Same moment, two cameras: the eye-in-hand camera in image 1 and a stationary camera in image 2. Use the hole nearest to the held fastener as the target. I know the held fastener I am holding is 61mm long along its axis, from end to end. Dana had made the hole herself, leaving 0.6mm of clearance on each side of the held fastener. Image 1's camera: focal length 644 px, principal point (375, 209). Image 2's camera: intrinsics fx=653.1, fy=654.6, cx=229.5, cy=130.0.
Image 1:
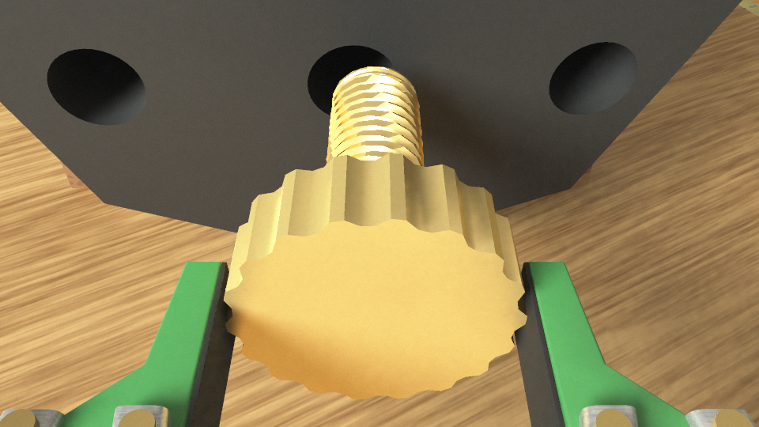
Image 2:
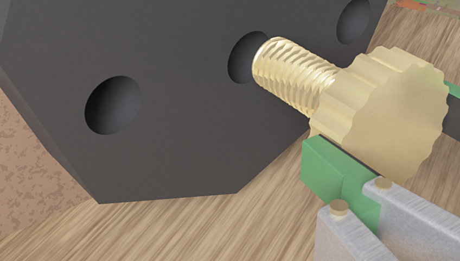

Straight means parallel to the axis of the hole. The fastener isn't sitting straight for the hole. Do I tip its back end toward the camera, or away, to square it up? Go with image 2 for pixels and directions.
Away
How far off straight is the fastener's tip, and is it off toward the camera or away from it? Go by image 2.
5°, away from the camera
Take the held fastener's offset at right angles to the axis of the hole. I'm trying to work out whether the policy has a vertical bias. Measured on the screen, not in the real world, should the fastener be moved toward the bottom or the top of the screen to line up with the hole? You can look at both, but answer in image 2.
Bottom
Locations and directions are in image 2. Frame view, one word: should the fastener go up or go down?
down
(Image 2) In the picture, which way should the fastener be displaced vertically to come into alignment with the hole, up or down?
Down
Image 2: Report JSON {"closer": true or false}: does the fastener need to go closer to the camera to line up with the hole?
{"closer": true}
